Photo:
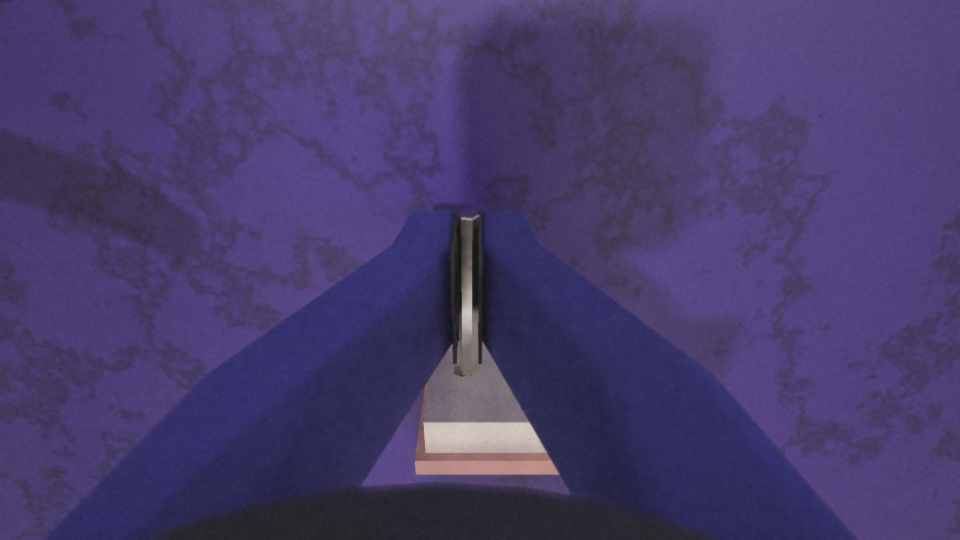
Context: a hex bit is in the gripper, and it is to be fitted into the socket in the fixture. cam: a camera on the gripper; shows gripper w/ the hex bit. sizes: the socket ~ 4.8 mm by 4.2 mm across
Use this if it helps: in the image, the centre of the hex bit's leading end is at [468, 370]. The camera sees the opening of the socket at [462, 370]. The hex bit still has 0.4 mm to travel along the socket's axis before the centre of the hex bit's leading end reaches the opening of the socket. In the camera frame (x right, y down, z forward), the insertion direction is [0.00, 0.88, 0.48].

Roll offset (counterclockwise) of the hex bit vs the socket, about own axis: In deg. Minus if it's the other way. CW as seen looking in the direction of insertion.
20

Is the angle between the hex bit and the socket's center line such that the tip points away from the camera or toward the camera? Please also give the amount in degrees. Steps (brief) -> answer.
Tip at [468, 370]
30 mm back along its center line: [468, 269]
If it were straight, that would be at [467, 260]
The difference has a component of 8.5 px toward the camera
At about 2.22 px/mm, that's 8.5 / 2.22 = 3.8 mm
Its rear end leans asin(3.8 / 30) = 7° that way, so its tip points away from the camera
Final answer: away, 7°

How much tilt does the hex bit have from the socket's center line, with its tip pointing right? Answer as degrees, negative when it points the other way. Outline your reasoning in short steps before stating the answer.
Tip at [468, 370]
30 mm back along its center line: [468, 269]
If it were straight, that would be at [467, 260]
The difference has a component of 1.2 px right
At about 4.72 px/mm, that's 1.2 / 4.72 = 0.3 mm
Its rear end leans asin(0.3 / 30) = 1° that way, so its tip points left
Final answer: -1
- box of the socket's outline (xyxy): [453, 364, 470, 376]
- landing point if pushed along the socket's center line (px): [468, 371]
